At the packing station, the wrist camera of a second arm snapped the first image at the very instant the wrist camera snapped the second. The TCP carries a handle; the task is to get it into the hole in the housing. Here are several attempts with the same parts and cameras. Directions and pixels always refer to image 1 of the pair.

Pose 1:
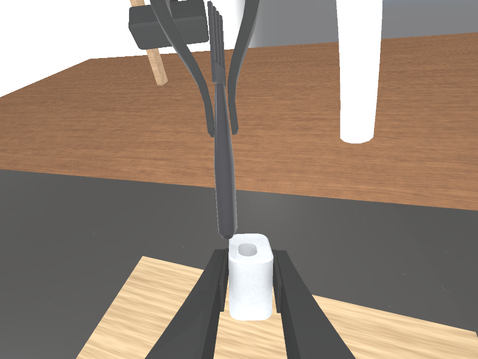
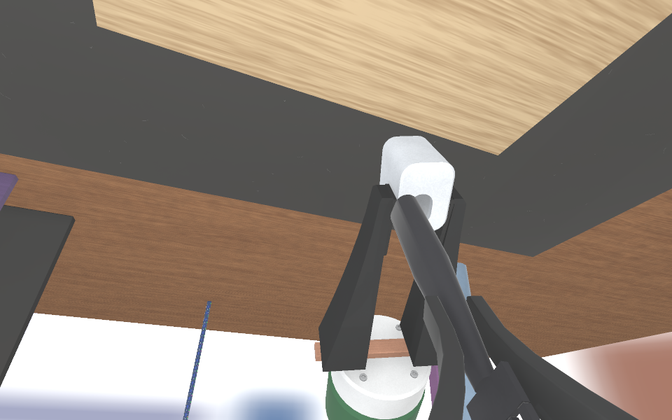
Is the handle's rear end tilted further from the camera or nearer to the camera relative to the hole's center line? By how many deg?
0°
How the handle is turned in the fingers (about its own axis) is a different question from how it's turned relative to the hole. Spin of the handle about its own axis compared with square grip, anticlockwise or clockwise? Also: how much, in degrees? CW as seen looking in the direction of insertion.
16° clockwise
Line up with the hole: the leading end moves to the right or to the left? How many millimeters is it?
11.9 mm right

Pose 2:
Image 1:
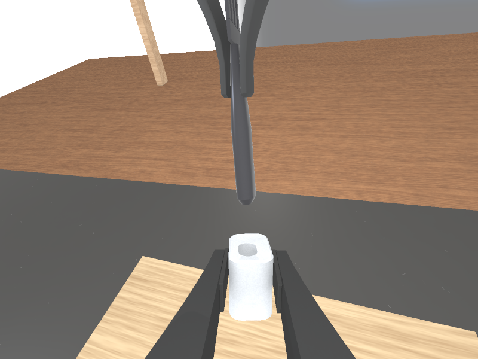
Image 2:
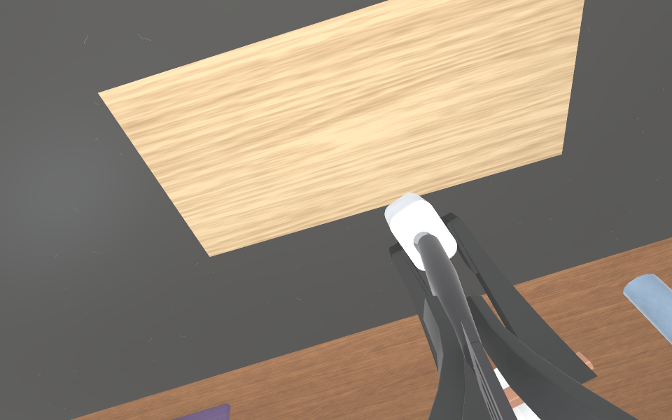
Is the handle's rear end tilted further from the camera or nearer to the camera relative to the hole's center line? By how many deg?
1° further
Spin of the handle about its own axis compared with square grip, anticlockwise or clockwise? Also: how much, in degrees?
18° anticlockwise
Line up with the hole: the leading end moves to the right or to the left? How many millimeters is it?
0.2 mm right

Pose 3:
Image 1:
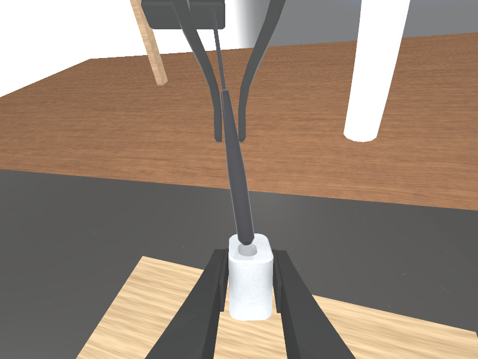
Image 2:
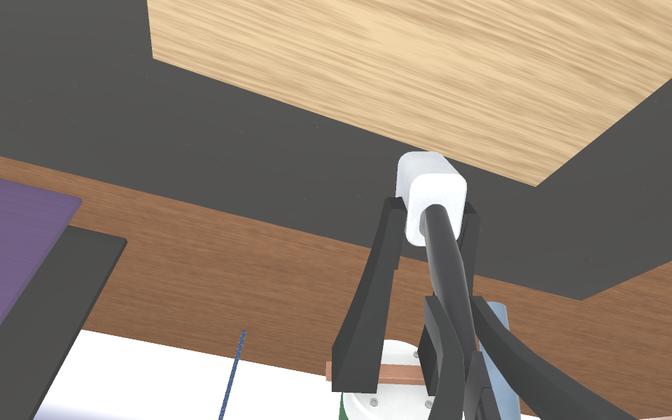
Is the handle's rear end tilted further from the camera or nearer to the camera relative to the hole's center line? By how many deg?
1° nearer
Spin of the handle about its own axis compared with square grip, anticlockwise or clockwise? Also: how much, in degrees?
0°
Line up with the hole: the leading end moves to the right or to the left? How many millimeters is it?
0.4 mm right

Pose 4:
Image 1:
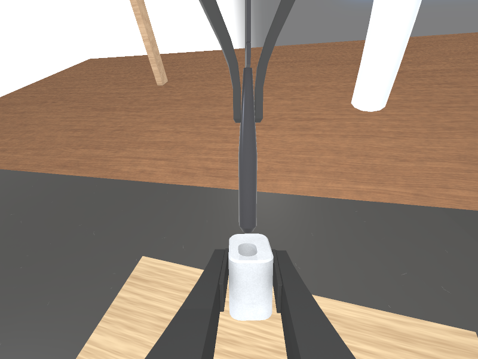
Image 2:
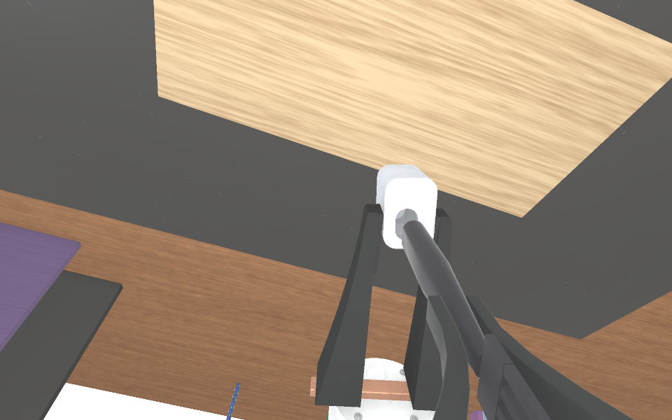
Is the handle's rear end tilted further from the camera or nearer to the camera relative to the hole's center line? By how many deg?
0°
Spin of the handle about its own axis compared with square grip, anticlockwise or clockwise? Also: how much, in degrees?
0°
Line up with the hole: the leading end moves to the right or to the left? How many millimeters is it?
0.0 mm

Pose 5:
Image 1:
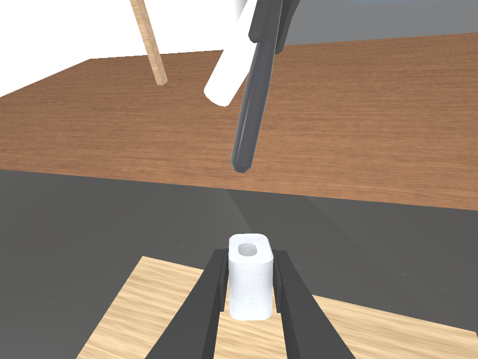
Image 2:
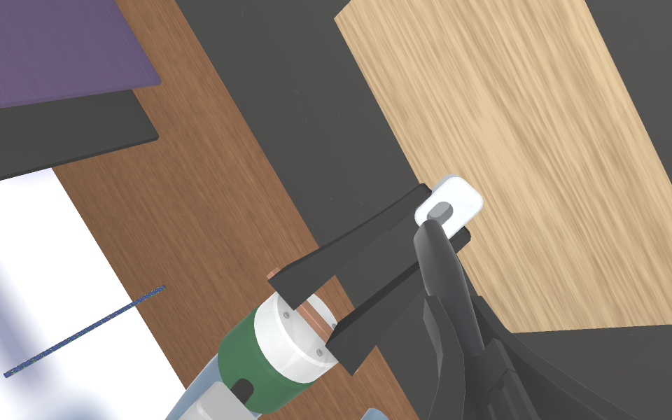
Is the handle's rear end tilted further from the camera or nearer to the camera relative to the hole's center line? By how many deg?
1° nearer
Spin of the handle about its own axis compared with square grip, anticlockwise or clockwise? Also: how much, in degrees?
25° clockwise
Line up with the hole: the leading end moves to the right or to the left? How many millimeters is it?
4.8 mm right

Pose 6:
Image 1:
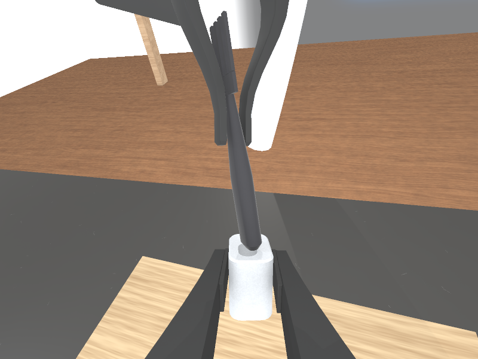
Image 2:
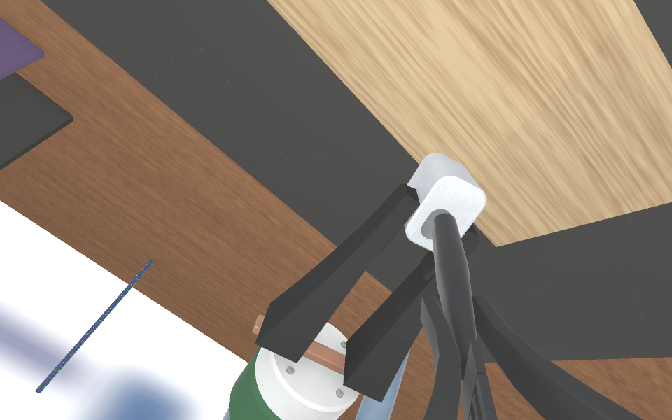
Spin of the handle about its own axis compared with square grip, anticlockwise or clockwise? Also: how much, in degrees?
0°
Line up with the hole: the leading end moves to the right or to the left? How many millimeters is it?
2.8 mm left
